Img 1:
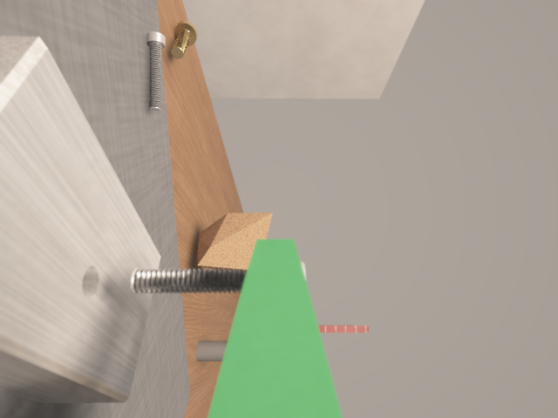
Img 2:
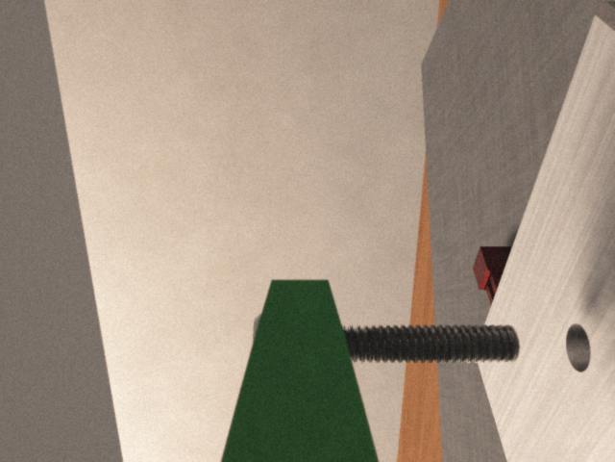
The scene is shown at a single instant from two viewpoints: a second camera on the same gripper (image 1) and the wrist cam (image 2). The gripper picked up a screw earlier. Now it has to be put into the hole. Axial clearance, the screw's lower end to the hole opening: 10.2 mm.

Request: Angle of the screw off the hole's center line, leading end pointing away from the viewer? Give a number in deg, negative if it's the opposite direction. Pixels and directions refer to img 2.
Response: -0.1
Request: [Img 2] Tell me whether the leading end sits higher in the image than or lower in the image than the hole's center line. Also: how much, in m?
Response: 0.0007 m higher
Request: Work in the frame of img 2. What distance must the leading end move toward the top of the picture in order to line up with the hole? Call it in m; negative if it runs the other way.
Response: -0.0007
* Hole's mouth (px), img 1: [90, 282]
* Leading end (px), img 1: [135, 281]
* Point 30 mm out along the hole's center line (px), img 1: [218, 282]
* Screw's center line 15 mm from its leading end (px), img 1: [198, 280]
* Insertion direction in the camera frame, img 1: [-1.00, 0.00, -0.01]
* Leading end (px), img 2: [512, 343]
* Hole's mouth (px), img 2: [577, 347]
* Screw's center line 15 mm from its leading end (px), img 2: [416, 343]
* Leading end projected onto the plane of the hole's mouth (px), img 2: [577, 343]
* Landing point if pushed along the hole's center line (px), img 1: [92, 280]
